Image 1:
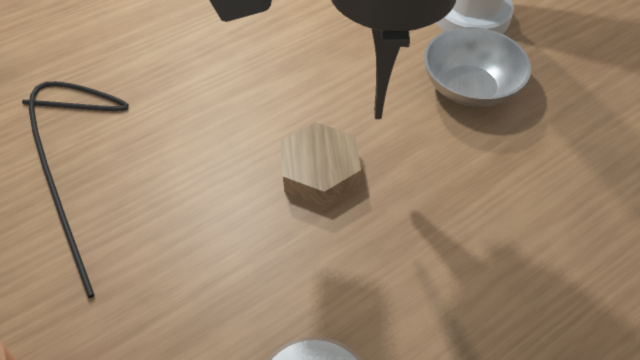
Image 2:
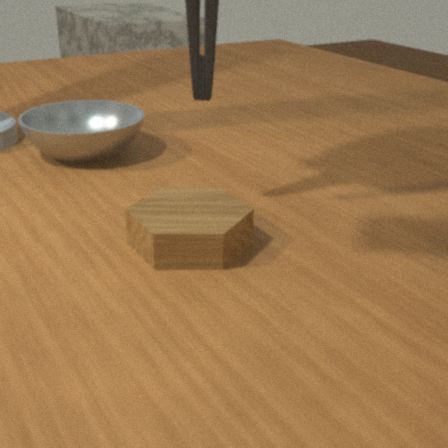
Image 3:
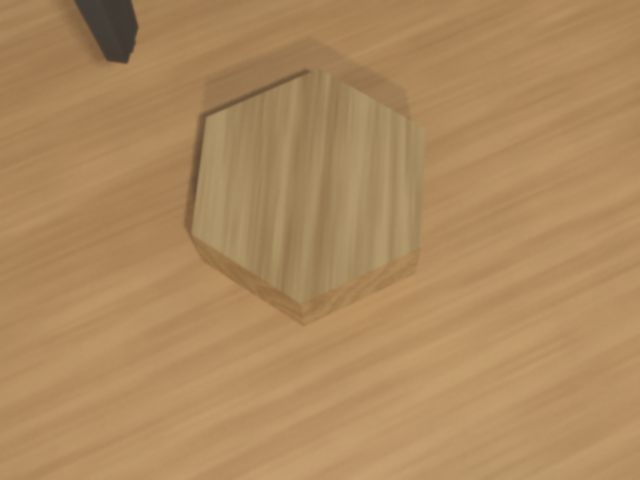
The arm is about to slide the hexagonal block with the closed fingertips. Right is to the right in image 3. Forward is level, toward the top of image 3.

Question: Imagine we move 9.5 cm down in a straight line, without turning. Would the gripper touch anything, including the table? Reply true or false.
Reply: true
